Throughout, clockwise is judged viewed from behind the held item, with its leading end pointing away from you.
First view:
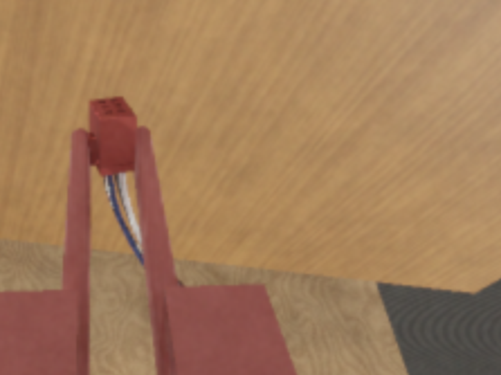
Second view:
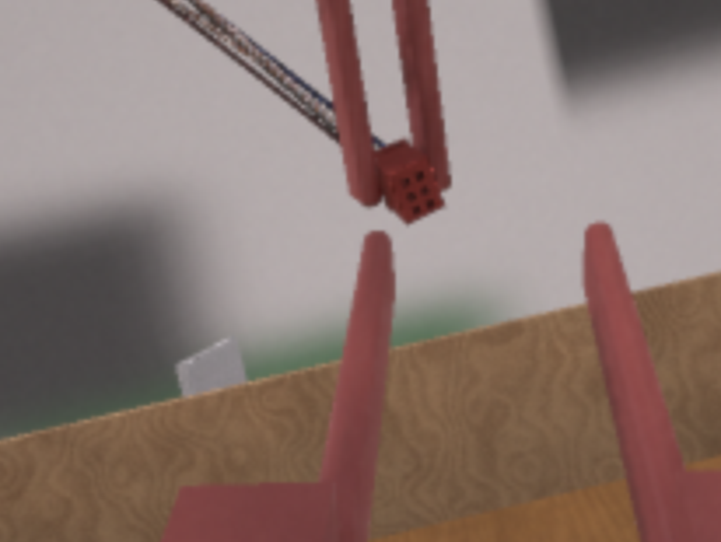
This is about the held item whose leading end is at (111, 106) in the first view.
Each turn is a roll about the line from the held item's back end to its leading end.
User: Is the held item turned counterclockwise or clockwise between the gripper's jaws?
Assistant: clockwise
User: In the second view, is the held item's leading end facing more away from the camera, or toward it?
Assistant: toward
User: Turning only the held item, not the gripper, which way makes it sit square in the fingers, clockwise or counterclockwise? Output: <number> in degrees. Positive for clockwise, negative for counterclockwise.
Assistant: -13.8
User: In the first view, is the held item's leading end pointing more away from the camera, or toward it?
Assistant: toward
